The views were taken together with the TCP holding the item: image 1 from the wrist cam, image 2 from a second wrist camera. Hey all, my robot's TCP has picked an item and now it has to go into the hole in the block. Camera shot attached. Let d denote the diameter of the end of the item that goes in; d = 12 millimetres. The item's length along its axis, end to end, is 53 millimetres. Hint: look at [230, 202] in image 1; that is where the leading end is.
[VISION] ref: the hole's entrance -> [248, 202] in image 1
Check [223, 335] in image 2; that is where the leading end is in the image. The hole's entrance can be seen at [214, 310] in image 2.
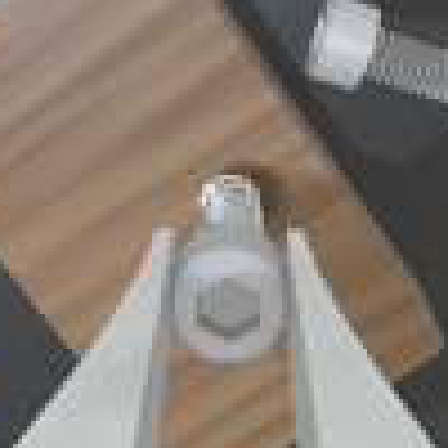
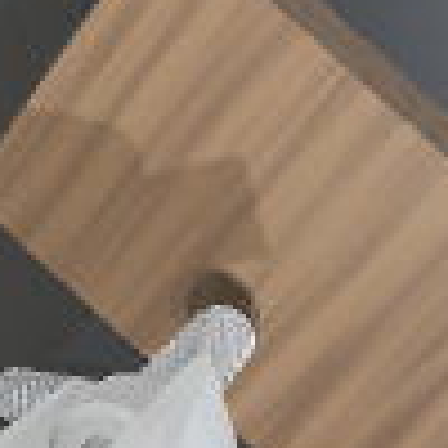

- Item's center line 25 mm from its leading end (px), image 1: [229, 245]
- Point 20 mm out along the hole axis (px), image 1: [249, 232]
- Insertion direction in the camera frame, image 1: [0.01, -0.22, 0.98]
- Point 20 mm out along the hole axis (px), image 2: [179, 351]
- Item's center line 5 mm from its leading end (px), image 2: [215, 345]
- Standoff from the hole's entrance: 8.2 mm
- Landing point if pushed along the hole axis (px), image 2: [236, 319]
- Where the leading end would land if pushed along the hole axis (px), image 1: [230, 190]
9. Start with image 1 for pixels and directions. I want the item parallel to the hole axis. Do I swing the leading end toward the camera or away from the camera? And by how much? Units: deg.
1 degree away
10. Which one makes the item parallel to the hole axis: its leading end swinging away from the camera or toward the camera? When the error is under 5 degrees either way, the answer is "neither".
neither
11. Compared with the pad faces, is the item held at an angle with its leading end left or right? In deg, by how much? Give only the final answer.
0 degrees
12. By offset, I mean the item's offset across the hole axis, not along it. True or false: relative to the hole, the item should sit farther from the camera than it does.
True
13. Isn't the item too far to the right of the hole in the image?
No
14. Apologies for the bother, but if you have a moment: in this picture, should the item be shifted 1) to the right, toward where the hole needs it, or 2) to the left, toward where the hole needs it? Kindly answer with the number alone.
1
